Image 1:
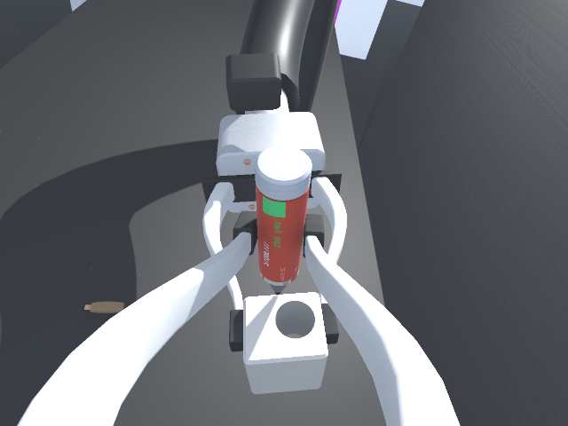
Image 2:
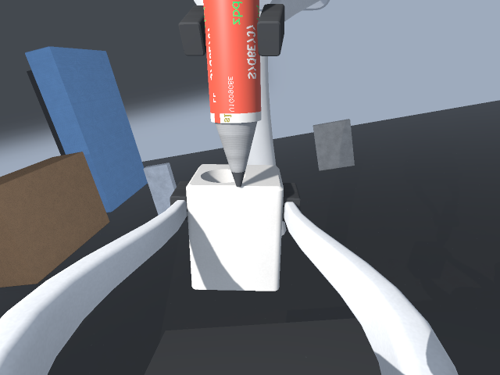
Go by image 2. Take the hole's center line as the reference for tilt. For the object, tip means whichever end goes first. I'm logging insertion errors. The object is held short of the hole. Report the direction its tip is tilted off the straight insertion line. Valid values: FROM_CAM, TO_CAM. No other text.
TO_CAM
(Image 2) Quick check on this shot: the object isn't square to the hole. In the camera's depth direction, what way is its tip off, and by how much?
Toward the camera, 2°
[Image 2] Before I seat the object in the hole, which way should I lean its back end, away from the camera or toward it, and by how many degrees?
Toward the camera, by 2 degrees.
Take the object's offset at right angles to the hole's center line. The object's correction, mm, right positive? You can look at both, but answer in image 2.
-6 mm
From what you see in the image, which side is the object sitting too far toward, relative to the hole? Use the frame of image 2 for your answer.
The right
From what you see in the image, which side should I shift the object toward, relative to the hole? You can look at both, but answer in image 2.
The left
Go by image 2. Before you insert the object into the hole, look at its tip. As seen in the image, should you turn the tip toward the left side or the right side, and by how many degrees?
The left side, 2 degrees
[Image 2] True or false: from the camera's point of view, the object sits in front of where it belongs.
True
